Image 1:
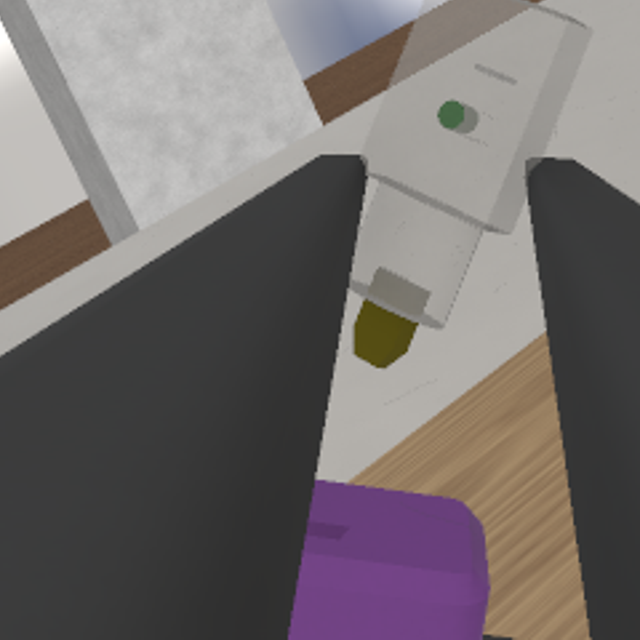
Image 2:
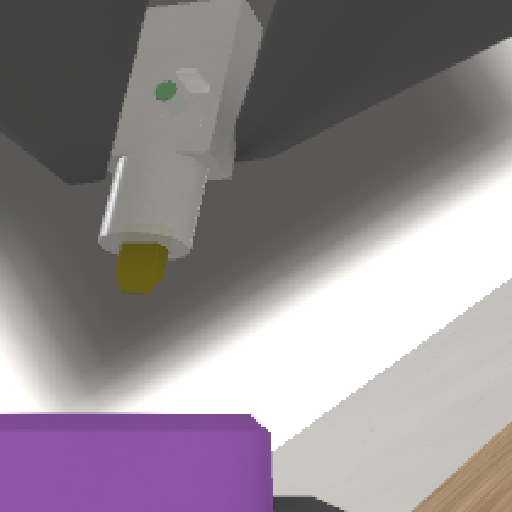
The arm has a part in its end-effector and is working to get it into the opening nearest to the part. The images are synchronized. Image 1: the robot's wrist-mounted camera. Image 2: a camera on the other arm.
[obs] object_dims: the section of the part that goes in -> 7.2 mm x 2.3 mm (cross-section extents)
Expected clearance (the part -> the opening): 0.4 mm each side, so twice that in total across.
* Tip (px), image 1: x=367, y=361
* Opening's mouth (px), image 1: x=312, y=528
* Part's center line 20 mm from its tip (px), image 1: x=434, y=198
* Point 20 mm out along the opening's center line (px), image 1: x=337, y=356
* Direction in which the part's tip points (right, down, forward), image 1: [-0.38, 0.92, -0.04]
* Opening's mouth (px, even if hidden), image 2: x=109, y=418
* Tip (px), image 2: x=131, y=292
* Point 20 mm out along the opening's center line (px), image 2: x=108, y=268
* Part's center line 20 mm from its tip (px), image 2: x=162, y=164
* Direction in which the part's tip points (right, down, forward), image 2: [-0.24, 0.92, -0.32]
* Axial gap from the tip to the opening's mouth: 17.9 mm
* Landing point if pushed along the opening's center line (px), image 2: x=133, y=422
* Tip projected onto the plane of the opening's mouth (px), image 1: x=345, y=509
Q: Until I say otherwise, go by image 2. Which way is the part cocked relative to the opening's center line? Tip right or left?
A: Left
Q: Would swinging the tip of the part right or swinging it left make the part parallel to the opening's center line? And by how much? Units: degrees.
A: 13 degrees right
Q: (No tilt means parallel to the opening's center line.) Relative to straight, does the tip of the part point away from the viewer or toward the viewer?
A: toward
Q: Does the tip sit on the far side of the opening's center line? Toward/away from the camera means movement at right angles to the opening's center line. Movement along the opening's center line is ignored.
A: Yes
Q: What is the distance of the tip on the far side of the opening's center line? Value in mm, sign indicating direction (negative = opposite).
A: 5.6
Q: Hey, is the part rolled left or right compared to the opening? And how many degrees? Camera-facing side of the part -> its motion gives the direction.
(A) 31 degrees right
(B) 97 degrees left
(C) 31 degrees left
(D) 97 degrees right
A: C
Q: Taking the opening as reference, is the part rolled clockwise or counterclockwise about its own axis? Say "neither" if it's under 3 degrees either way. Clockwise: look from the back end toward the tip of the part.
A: Clockwise
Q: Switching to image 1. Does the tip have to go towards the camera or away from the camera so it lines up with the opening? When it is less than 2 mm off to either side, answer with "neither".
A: Towards
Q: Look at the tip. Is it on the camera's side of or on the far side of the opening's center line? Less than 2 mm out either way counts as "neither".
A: Far side
